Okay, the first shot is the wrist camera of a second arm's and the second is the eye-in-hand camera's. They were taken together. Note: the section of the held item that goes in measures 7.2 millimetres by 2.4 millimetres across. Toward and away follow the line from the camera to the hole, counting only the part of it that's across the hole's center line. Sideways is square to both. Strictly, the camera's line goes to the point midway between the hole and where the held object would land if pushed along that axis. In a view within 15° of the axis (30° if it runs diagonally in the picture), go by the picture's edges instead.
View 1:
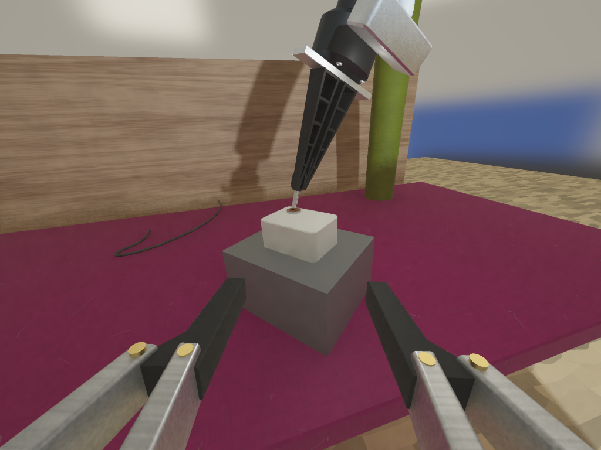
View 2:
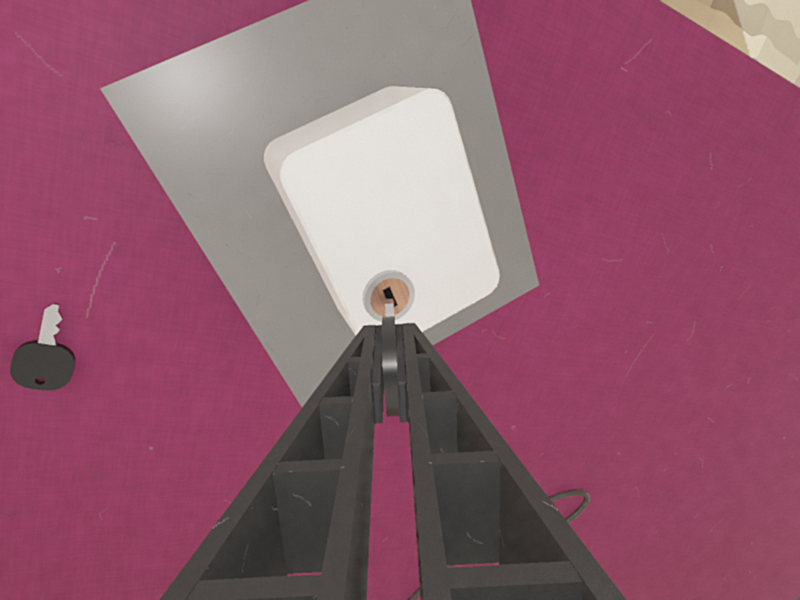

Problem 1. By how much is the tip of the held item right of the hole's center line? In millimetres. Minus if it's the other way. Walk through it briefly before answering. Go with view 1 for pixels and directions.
Tip at (294, 207), hole at (293, 209)
Gap along the axis ≈ 2.2 mm
Pushed straight in, it lands at (294, 209)
Its miss has a component of 0.6 px right
Scale that way ≈ 0.86 px/mm
Offset = 0.6 / 0.86 = 0.7 mm
=> +0.7
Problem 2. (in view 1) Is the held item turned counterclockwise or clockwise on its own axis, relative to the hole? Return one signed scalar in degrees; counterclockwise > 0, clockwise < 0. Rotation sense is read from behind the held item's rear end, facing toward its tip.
-17
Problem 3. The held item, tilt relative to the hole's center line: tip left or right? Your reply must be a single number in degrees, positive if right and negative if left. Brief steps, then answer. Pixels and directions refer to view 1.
Tip at (294, 207)
20 mm back along its center line: (297, 190)
If it were straight, that would be at (293, 190)
The difference has a component of 3.8 px right
At about 0.88 px/mm, that's 3.8 / 0.88 = 4.3 mm
Its rear end leans asin(4.3 / 20) = 12° that way, so its tip points left
=> -12
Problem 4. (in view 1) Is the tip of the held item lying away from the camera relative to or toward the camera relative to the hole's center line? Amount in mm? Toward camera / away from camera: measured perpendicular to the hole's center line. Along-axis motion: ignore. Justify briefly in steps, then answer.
View 1: tip at (294, 207), hole at (293, 209)
View 2: tip at (389, 301), hole at (390, 297)
Let g be the gap along the axis, d the offset away from view 1's camera, and s the offset to the right in view 1
s ≈ 0.7 mm
In view 1 it looks 2.3 mm out along the axis: 0.94 g + 0.33 d = 2.3
In view 2 it looks -1.1 mm across the axis (right is positive): -0.94 d - 0.35 s = -1.1
Solving: g = 2.1 mm, d = 0.9 mm
=> 0.9 mm away
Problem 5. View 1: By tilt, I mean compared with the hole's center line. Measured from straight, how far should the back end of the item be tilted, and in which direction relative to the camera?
17°, toward the camera
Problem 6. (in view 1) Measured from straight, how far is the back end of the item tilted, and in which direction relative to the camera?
17°, away from the camera
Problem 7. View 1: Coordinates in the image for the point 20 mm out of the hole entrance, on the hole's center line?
(292, 193)
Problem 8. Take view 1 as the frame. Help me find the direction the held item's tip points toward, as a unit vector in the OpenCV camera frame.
[-0.16, 0.98, 0.10]
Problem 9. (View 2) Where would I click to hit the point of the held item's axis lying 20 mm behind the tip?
(390, 339)
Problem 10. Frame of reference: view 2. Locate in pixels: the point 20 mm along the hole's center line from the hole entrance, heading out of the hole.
(415, 324)
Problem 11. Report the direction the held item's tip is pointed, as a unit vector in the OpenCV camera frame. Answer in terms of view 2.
[-0.03, -0.54, 0.84]
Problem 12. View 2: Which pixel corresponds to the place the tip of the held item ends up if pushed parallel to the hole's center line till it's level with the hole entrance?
(387, 299)
